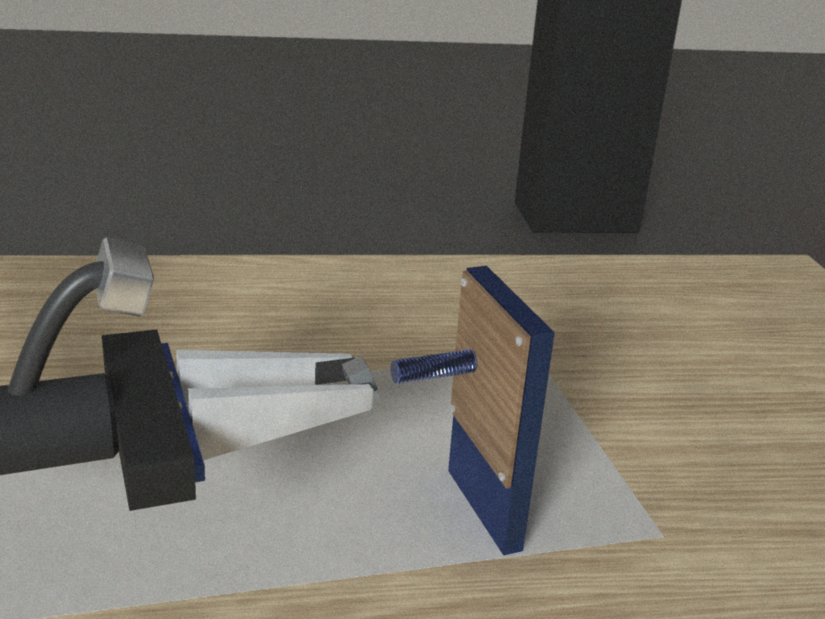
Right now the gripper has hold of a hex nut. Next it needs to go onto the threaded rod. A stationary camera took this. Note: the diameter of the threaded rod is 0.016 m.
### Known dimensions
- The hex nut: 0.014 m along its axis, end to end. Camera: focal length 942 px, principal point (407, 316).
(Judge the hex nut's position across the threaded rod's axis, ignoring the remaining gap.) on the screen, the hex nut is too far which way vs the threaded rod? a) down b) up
a
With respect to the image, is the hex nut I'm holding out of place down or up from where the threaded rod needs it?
down
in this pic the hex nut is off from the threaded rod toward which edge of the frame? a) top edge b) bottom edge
b
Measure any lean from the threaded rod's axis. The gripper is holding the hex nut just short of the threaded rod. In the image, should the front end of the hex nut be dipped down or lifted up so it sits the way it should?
down
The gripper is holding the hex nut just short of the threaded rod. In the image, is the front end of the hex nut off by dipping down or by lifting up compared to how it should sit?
up
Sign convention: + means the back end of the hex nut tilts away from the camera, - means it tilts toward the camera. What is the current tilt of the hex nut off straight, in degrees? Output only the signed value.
+10.6
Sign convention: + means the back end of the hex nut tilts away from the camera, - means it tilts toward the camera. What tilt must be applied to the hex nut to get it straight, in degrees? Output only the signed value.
-10.6
